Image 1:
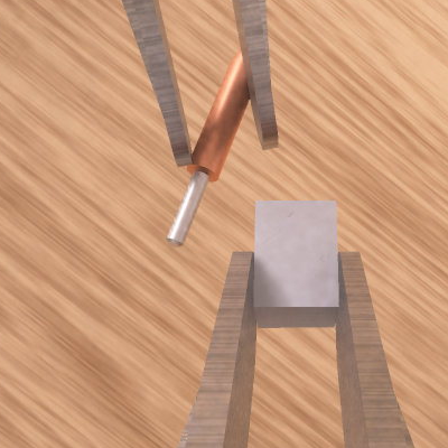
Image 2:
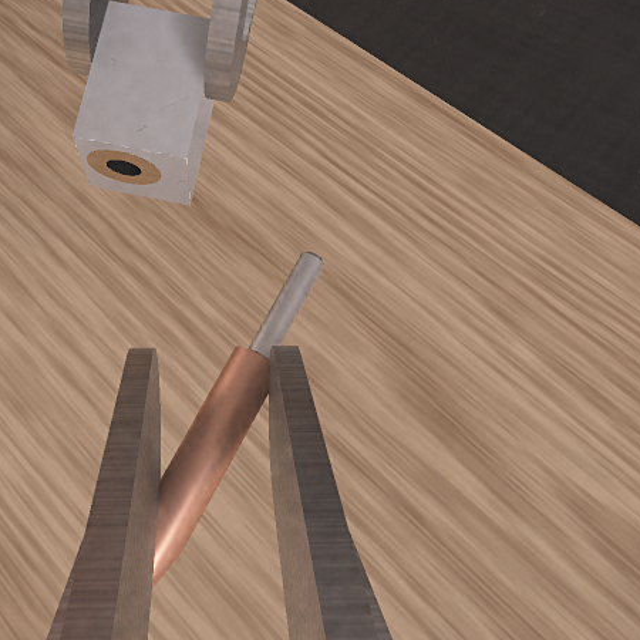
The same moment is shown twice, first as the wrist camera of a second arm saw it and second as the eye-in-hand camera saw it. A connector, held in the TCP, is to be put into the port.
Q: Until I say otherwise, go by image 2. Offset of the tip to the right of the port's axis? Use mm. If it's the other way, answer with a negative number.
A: 29
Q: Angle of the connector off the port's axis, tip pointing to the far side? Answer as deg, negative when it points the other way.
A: -2
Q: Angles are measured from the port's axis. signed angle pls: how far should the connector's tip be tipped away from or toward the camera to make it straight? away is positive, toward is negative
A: +2°
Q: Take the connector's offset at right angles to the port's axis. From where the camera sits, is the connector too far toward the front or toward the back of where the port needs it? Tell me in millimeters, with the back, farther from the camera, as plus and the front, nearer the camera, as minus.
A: +17 mm
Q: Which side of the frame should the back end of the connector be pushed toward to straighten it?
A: Right
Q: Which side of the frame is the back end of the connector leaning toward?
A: Left
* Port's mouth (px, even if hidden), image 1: (302, 214)
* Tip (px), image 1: (173, 244)
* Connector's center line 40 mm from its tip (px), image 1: (234, 93)
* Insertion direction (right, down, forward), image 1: [0.00, 0.92, -0.38]
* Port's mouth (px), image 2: (123, 167)
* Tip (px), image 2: (314, 256)
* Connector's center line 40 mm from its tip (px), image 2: (183, 493)
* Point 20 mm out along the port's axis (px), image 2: (87, 311)
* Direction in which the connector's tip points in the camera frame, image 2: [0.49, -0.85, 0.21]
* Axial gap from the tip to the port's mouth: 1 mm
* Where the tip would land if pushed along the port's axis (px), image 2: (315, 253)
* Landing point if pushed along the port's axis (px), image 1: (173, 247)
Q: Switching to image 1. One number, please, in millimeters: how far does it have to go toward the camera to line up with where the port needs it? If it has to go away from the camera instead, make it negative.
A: +21 mm
